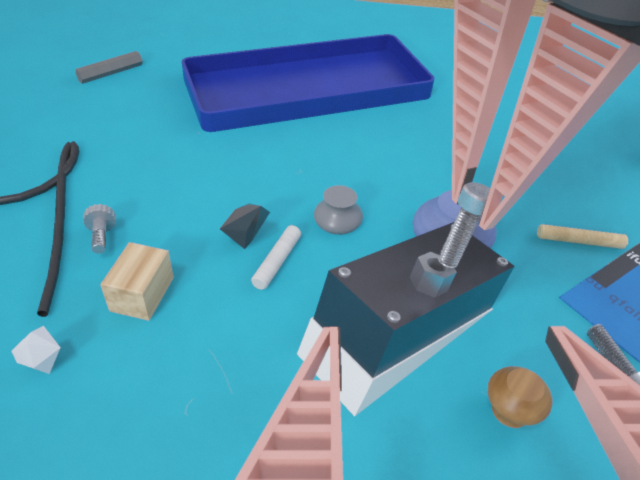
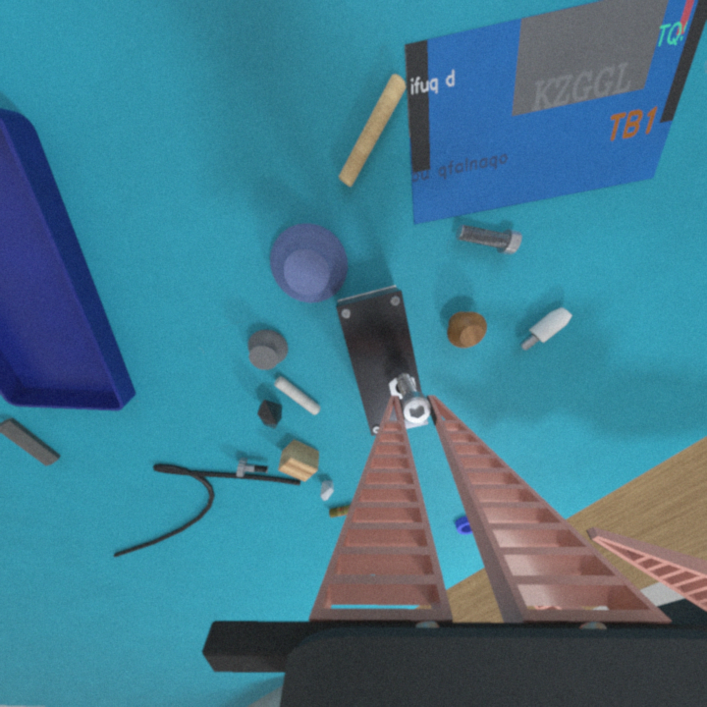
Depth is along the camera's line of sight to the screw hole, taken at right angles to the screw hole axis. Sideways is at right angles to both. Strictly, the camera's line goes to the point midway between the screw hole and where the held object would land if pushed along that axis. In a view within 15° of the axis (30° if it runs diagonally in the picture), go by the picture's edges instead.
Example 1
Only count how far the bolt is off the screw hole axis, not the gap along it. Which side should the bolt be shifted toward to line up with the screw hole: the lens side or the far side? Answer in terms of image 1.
the lens side

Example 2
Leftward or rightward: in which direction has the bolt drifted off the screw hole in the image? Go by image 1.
Rightward

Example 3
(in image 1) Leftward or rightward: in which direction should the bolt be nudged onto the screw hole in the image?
Leftward
